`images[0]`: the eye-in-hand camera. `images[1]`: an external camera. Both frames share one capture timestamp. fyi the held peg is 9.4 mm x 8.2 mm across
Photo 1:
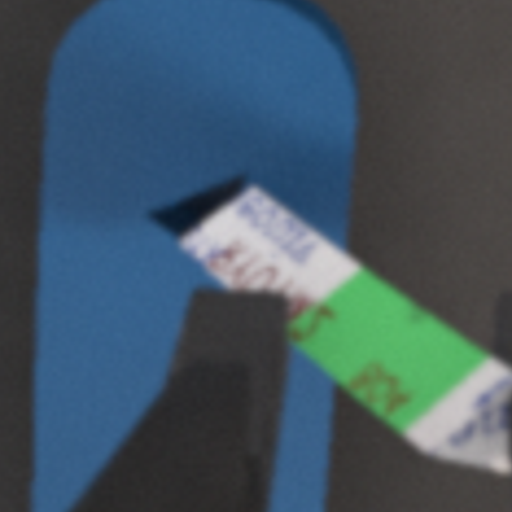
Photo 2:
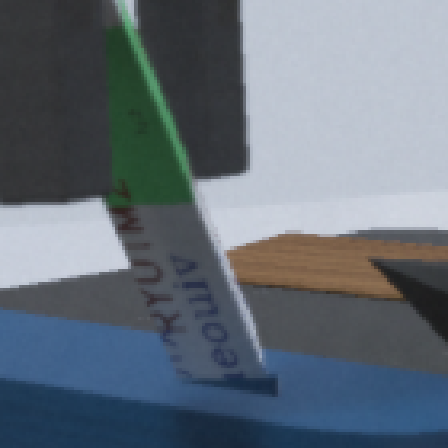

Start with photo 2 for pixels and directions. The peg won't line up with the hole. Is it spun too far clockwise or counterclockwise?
It's spun 4.7° too far counterclockwise.
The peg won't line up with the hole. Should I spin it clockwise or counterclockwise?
Spin it 4.7° clockwise.
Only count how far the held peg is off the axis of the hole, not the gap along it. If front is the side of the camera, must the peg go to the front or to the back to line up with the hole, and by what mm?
To the back, 2.1 mm.
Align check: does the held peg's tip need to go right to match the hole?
Yes
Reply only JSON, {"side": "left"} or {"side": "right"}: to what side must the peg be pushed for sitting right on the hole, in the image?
{"side": "right"}
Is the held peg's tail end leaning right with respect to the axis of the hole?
No
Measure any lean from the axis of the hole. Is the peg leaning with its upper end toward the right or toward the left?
Its upper end is leaning toward the left.
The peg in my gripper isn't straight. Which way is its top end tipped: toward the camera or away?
Toward the camera.
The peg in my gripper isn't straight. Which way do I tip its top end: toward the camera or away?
Away from the camera.
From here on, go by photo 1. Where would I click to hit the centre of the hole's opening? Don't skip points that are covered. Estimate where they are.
(208, 223)
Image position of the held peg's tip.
(228, 233)
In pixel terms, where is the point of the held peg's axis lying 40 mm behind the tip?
(464, 418)
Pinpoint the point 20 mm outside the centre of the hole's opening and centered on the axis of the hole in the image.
(182, 289)
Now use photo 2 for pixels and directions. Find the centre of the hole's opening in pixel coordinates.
(243, 383)
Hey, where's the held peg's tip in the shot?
(232, 358)
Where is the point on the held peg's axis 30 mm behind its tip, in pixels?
(125, 98)
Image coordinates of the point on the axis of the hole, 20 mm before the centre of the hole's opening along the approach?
(252, 171)
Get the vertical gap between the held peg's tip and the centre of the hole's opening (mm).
2.7 mm
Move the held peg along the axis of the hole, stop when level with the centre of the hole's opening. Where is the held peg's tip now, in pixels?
(231, 386)
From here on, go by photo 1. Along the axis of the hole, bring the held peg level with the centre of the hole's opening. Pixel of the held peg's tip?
(231, 225)
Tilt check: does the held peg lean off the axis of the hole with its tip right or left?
Left
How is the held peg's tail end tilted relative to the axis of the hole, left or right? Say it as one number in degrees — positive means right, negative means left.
33.8
